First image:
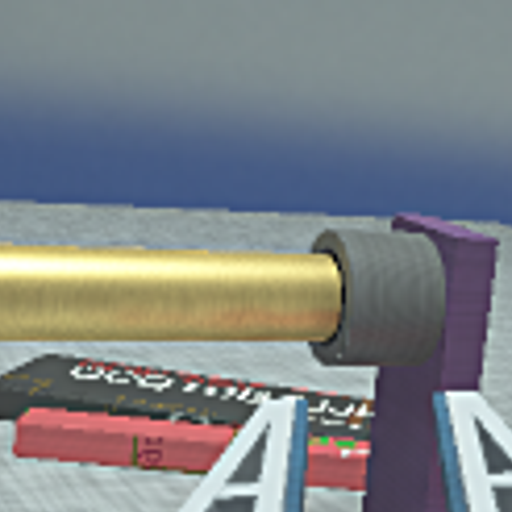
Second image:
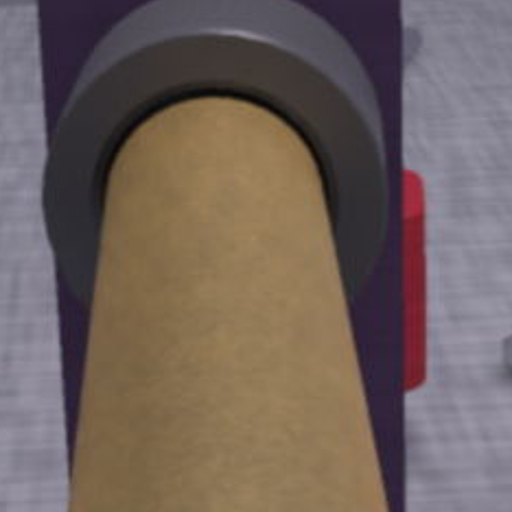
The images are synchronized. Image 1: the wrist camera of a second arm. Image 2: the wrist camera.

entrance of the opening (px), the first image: (325, 297)
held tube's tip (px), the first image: (323, 297)
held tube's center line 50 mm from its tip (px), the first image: (124, 294)
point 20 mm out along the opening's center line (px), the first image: (248, 295)
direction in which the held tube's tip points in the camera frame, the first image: [0.88, -0.02, 0.47]
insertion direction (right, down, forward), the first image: [0.90, 0.00, 0.43]
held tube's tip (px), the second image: (214, 205)
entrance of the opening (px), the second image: (214, 203)
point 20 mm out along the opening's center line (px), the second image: (205, 260)
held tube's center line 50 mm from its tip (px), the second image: (221, 367)
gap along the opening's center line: 0.07 cm
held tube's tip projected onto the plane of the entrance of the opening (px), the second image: (215, 203)
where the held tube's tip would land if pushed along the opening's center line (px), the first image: (325, 297)

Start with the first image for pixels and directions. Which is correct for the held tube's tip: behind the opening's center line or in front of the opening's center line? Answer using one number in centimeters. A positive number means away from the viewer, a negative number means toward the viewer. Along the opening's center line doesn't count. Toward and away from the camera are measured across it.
0.00

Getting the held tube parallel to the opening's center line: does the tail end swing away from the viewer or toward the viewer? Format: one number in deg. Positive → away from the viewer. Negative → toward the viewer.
3

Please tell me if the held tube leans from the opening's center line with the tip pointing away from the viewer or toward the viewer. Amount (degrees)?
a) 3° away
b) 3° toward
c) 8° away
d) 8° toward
a

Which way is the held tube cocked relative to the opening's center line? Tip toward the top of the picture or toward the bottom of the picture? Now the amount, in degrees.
up, 1°

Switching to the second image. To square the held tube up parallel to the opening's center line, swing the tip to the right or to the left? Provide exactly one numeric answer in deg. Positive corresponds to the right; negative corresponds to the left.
3

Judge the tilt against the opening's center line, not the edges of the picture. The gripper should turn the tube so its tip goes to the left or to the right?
So the tip goes to the right.
